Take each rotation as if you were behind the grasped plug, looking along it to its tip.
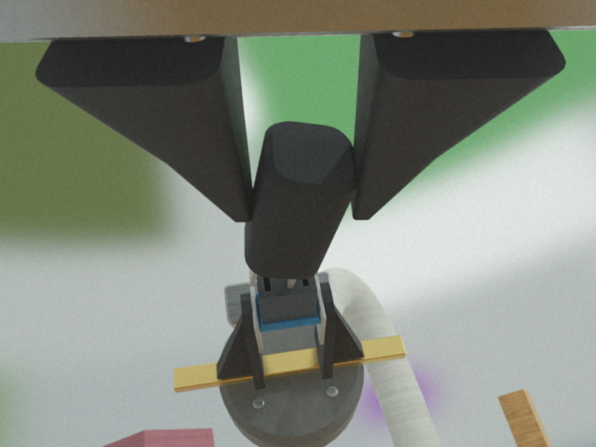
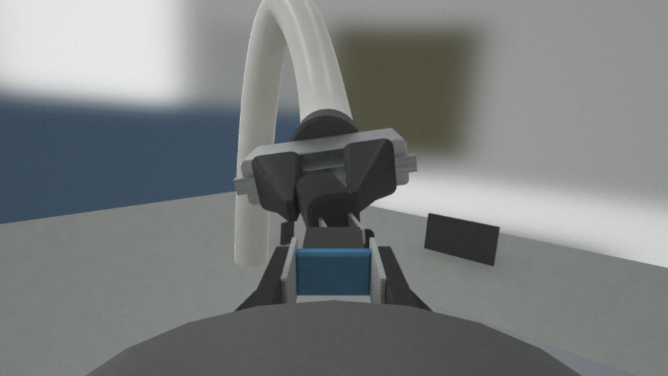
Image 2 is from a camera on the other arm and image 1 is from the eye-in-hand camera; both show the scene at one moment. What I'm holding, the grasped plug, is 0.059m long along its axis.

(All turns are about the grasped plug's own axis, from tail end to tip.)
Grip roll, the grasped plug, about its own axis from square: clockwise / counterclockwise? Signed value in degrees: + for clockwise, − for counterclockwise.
-3
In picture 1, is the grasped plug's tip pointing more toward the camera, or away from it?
Away
